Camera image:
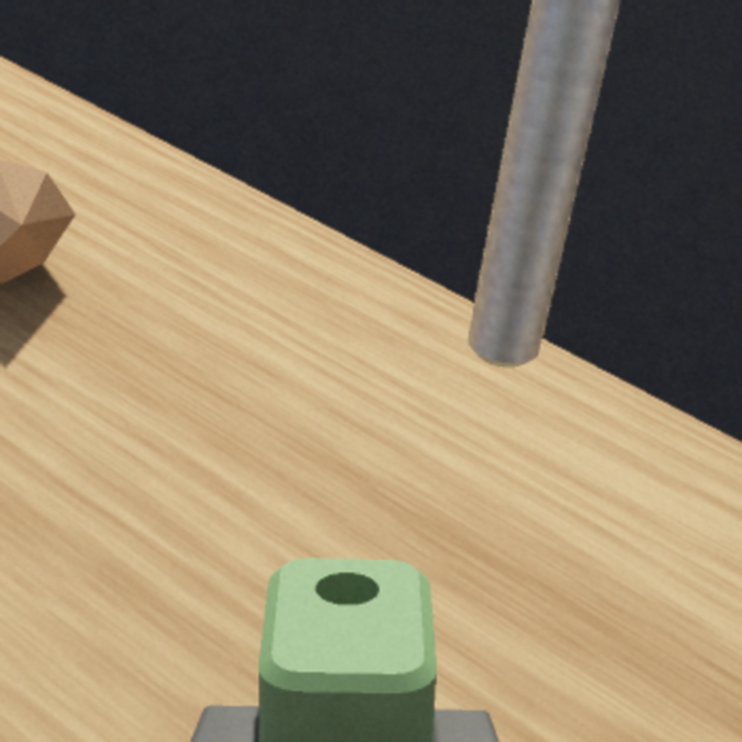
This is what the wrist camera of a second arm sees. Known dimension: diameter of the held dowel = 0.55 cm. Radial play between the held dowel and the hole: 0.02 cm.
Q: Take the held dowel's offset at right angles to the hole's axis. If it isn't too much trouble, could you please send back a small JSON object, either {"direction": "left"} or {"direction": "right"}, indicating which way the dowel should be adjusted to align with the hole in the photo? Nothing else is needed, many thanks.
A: {"direction": "left"}
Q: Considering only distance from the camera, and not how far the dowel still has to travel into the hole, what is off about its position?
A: It is too close to the camera
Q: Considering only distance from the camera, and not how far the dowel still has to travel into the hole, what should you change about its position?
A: Move it farther from the camera
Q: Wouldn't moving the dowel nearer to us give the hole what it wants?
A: No
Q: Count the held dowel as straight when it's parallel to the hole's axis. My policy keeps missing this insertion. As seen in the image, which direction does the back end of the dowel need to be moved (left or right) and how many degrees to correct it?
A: Left, 6.2 degrees
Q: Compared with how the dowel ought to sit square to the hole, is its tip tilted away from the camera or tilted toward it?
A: Away from the camera
